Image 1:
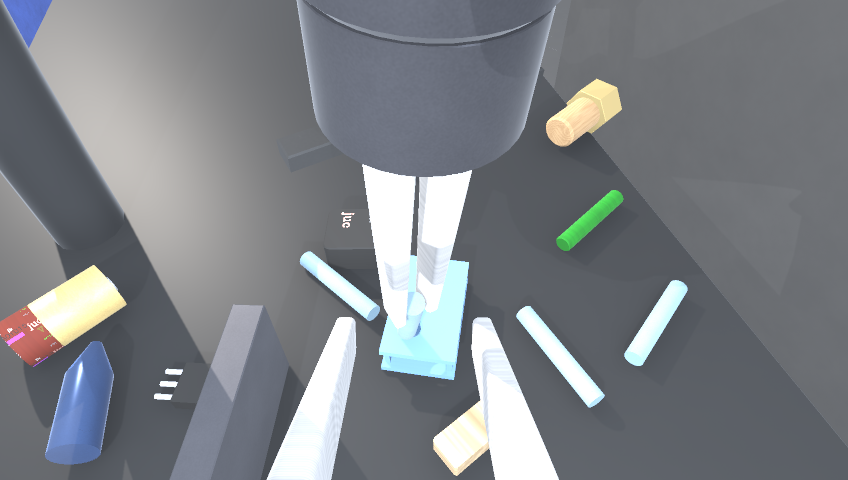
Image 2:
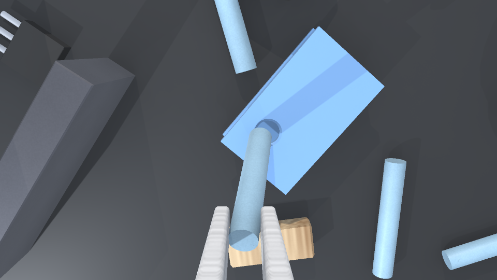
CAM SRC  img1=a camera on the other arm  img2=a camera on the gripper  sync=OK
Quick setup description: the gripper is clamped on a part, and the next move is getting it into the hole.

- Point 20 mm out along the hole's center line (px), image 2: [270, 140]
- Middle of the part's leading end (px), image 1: [406, 330]
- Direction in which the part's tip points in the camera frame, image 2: [0.11, -0.56, 0.82]
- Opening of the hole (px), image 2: [268, 132]
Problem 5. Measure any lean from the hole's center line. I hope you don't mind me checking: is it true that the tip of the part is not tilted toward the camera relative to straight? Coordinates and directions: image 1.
Yes
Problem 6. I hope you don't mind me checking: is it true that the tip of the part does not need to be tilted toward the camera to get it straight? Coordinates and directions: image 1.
No
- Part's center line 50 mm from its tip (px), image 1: [410, 312]
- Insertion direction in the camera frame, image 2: [-0.02, -0.22, 0.98]
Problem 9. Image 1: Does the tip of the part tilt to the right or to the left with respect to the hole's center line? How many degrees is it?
Left, 3 degrees
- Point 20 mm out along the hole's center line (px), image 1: [409, 307]
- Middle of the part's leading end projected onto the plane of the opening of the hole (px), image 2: [260, 136]
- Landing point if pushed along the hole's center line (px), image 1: [406, 332]
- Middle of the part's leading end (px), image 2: [260, 137]
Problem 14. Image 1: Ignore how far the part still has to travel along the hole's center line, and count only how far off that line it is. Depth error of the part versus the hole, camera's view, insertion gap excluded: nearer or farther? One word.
nearer
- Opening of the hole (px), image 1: [411, 326]
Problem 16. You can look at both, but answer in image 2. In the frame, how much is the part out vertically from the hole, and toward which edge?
1.8 mm, toward the bottom edge
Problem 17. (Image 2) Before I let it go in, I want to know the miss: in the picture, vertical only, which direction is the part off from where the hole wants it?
Down
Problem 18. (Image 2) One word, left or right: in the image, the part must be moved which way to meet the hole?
right
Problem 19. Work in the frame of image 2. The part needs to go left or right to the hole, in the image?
Right
